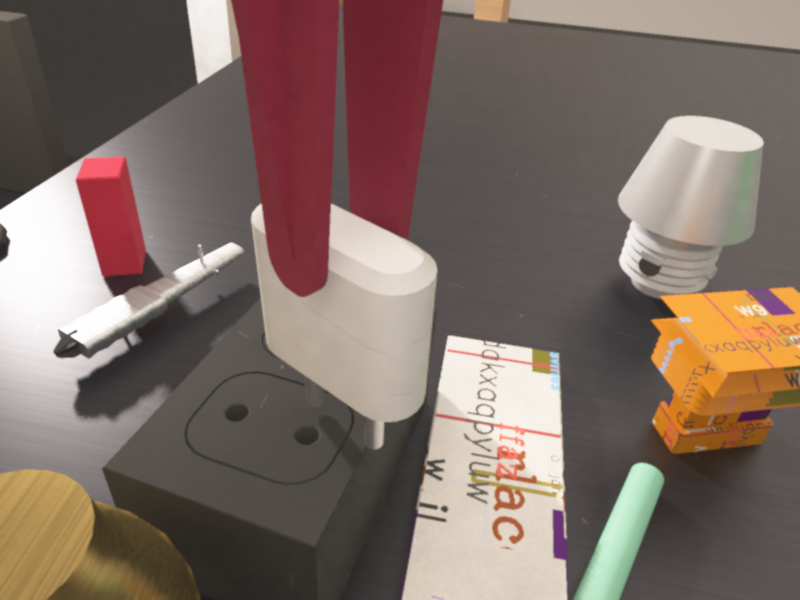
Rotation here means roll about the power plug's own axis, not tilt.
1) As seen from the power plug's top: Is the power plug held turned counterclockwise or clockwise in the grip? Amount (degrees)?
counterclockwise, 6°
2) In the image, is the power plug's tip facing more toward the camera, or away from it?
away
